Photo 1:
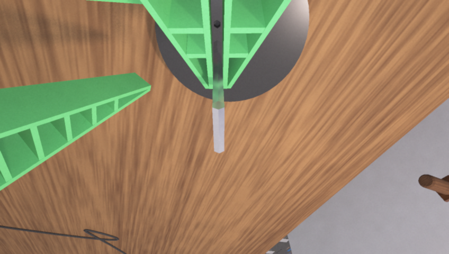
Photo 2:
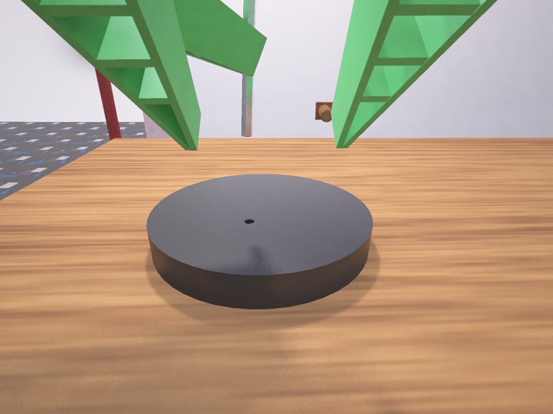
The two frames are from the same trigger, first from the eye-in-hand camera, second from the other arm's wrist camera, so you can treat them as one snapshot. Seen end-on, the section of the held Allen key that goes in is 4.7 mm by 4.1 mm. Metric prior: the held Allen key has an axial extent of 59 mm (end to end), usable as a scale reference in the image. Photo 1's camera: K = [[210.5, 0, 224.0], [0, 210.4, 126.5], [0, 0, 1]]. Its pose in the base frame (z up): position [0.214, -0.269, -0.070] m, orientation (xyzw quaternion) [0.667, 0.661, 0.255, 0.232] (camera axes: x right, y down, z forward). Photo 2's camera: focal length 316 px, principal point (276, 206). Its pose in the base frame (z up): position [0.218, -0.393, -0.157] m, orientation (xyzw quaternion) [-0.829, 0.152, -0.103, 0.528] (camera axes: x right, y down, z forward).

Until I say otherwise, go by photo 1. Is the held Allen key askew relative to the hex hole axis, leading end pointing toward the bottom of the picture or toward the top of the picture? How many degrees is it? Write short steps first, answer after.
Leading end at (217, 44)
50 mm back along its center line: (218, 98)
If it were straight, that would be at (218, 92)
The difference has a component of 6.3 px toward the bottom of the picture
At about 2.37 px/mm, that's 6.3 / 2.37 = 2.7 mm
Its tail end leans asin(2.7 / 50) = 3° that way, so its leading end points toward the top of the picture
=> 3° up
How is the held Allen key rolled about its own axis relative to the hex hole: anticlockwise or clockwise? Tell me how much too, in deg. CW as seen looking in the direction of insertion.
Hard to tell from this view: somewhere between 15° clockwise and 19° anticlockwise. I'd look again from closer, or from another side.
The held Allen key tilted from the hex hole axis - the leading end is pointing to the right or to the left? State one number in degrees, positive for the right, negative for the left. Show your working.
Leading end at (217, 44)
50 mm back along its center line: (218, 98)
If it were straight, that would be at (218, 92)
The difference has a component of 0.3 px to the left
At about 2.76 px/mm, that's 0.3 / 2.76 = 0.1 mm
Its tail end leans asin(0.1 / 50) = 0° that way
=> 0
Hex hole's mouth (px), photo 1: (217, 24)
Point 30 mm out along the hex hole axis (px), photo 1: (217, 38)
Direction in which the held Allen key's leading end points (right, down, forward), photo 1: [-0.03, -0.69, 0.73]
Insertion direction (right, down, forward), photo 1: [-0.03, -0.65, 0.76]
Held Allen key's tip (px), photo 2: (246, 136)
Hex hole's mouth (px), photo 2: (249, 221)
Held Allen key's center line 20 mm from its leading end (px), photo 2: (247, 83)
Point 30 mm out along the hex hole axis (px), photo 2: (247, 157)
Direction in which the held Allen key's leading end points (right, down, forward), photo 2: [-0.06, 0.91, 0.41]
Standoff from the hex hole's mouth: 39.1 mm
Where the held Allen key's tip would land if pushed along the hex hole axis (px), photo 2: (249, 221)
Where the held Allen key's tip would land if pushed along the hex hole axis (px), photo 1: (217, 24)
